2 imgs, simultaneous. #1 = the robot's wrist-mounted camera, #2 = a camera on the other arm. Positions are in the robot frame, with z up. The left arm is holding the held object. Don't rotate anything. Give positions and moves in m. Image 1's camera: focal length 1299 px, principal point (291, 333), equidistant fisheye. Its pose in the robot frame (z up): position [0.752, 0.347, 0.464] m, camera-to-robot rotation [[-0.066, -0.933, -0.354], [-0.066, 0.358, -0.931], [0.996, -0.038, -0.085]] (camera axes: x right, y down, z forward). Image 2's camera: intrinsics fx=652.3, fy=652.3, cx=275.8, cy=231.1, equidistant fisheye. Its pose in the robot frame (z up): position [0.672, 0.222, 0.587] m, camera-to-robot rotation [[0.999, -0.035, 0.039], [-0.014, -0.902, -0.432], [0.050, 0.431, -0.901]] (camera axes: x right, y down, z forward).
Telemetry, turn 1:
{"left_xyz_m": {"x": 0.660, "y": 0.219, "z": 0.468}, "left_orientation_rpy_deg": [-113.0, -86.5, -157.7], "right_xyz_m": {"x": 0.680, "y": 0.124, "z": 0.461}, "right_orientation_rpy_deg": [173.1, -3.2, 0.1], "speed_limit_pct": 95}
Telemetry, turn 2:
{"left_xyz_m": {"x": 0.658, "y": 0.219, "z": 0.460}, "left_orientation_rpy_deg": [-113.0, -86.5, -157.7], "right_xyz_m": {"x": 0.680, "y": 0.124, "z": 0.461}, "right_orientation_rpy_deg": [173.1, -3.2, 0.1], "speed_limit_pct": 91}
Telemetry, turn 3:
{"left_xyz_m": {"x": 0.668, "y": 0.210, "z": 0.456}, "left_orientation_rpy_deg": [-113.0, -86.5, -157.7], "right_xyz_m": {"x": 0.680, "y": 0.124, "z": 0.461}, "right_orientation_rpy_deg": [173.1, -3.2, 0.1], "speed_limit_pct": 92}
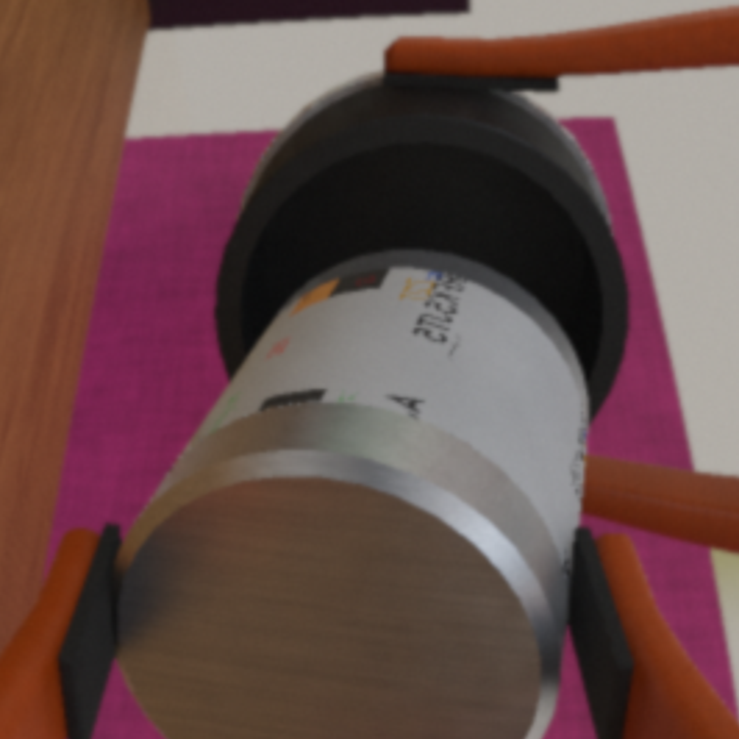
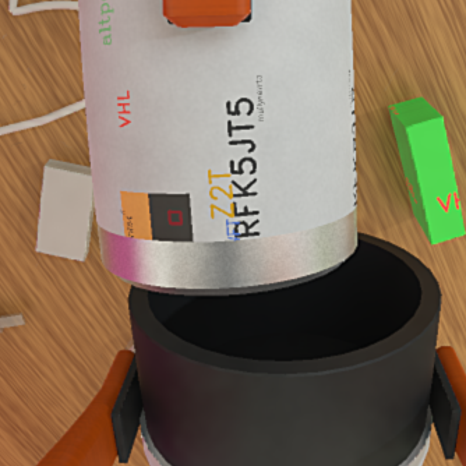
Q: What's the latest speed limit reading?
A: 92%
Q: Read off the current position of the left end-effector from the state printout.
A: {"x": 0.668, "y": 0.210, "z": 0.456}
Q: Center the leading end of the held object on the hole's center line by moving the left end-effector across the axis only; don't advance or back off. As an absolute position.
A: {"x": 0.679, "y": 0.210, "z": 0.456}
